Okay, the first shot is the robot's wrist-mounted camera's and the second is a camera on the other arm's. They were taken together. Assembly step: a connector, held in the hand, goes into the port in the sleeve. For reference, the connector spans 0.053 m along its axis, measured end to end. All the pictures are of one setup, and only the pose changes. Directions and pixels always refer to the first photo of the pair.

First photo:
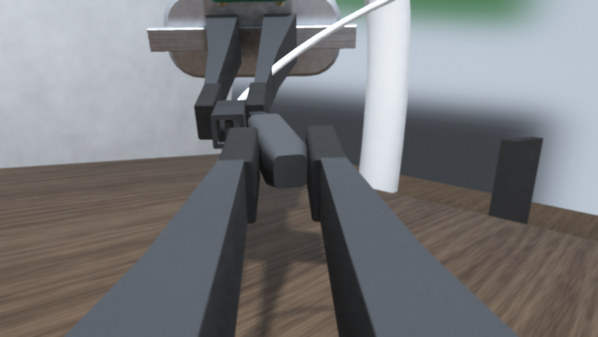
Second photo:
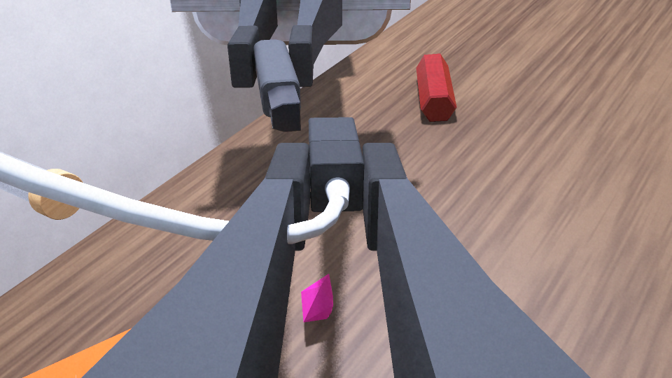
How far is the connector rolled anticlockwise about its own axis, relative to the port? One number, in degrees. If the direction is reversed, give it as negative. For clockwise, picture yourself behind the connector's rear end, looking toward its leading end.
-1

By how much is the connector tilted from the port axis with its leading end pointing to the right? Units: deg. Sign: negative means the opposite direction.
-7

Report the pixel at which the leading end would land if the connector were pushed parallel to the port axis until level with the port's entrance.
x=260, y=119

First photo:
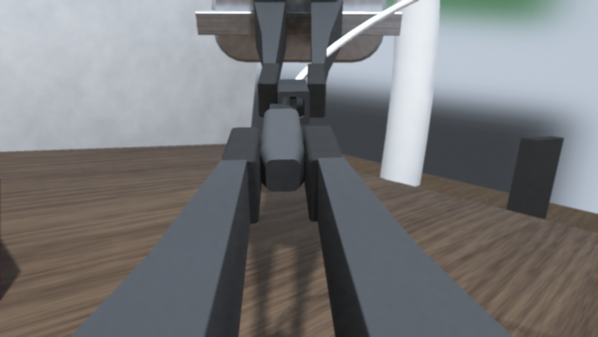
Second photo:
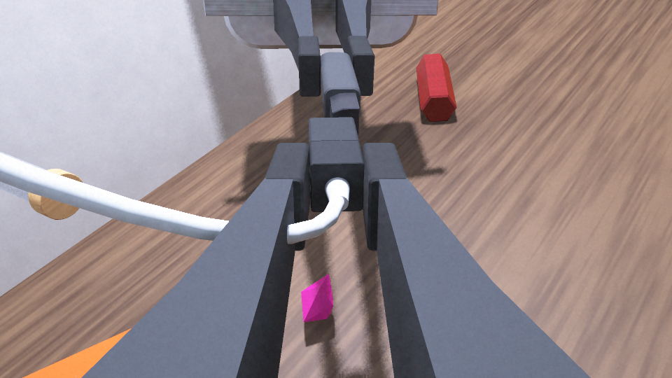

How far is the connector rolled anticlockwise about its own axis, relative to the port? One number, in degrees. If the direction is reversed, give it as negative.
0

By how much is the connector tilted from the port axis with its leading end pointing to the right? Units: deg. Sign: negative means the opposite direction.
0

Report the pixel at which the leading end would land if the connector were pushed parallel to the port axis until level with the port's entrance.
x=281, y=108

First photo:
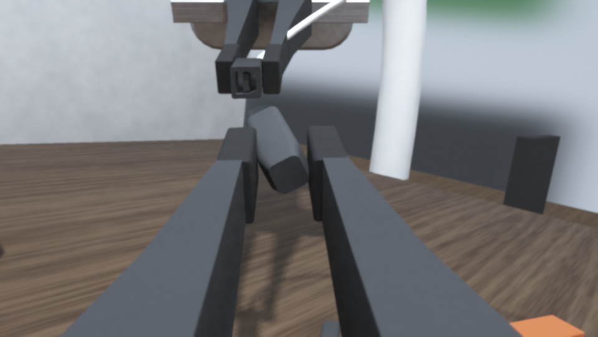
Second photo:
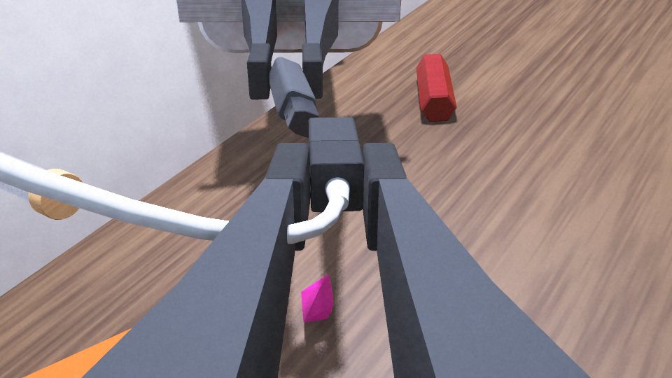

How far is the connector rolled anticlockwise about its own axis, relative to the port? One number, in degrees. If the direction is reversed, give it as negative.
24

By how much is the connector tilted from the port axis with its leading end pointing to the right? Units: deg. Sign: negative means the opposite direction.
-8

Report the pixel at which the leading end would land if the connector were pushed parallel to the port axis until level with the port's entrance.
x=265, y=99
